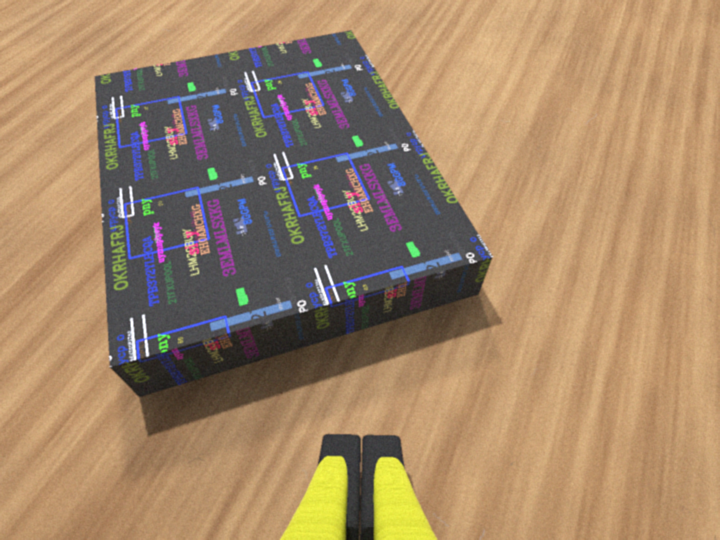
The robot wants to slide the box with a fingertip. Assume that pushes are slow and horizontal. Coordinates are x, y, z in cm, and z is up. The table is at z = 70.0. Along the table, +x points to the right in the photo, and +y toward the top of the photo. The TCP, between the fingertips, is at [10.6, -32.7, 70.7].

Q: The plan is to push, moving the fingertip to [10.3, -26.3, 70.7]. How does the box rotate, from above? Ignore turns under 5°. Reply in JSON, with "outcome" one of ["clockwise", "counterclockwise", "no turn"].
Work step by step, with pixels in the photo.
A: The push goes from [361, 457] to [353, 254].
In the photo, it goes mostly up.
The center of mass is at [267, 174]. Projected to the push's height, it's at [269, 180].
The push's line passes right of the center of mass.
Pushing up, right of the center of mass, turns it counterclockwise.
Answer: {"outcome": "counterclockwise"}

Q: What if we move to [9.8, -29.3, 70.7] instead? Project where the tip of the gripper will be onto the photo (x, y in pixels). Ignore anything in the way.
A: [333, 336]

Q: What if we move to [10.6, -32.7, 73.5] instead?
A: [361, 420]
